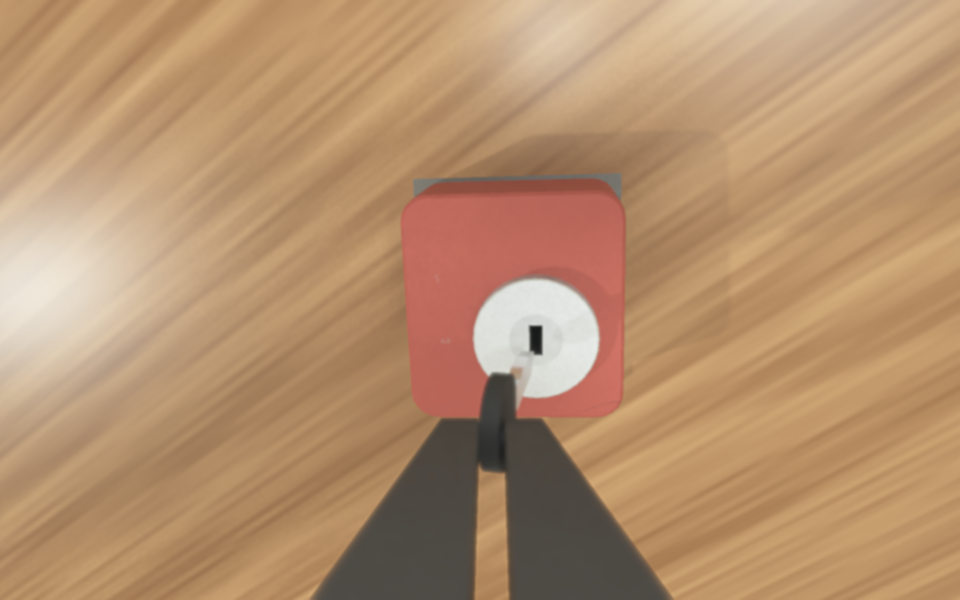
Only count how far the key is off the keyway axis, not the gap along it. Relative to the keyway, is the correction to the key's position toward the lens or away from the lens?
Toward the lens
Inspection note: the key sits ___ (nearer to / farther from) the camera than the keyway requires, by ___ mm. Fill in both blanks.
Farther from, 1.5 mm
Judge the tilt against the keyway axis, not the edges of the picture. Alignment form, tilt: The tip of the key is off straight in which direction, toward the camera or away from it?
The tip is off straight by 3° toward the camera.
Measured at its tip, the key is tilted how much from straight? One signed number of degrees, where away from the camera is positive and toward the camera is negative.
-3°
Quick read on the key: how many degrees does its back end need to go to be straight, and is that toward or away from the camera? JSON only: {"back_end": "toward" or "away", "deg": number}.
{"back_end": "toward", "deg": 3}
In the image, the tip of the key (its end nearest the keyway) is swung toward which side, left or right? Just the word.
right
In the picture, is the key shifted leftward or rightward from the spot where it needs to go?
It's shifted leftward.
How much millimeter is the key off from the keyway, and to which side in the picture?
1.7 mm to the left
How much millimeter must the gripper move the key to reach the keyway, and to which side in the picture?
1.7 mm to the right
